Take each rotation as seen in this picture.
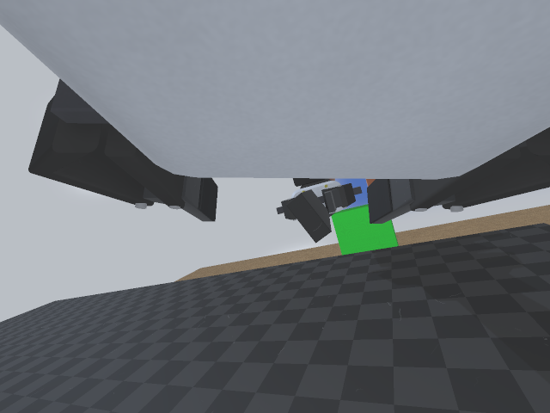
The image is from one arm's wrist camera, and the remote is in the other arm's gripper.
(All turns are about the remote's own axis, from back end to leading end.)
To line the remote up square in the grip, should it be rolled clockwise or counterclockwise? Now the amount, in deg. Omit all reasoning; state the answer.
24 deg clockwise
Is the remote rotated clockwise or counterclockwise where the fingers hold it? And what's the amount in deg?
24 deg counterclockwise
